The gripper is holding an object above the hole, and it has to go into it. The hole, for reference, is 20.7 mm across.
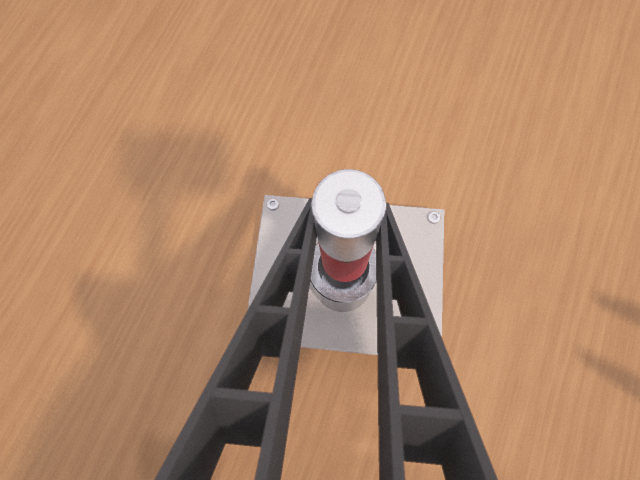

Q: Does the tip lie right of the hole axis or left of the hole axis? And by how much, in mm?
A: 0.5 mm right
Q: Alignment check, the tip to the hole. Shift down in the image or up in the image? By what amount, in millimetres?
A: 2.5 mm down
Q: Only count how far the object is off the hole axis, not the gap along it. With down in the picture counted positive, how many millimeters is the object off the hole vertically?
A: -2.5 mm
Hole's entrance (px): (343, 266)
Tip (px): (344, 259)
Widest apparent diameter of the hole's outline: 51 px
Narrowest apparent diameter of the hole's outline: 50 px
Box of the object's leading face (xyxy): [322, 237, 367, 282]
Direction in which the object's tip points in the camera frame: [0.04, 0.27, 0.96]
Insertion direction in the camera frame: [0.04, 0.27, 0.96]
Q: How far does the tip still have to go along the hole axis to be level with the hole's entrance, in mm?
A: Hard to tell when looking along the axis: roughly 0 to 11 mm. A look from the side would settle it.
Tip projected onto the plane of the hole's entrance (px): (344, 260)
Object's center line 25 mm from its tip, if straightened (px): (345, 243)
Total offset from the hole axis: 2.6 mm
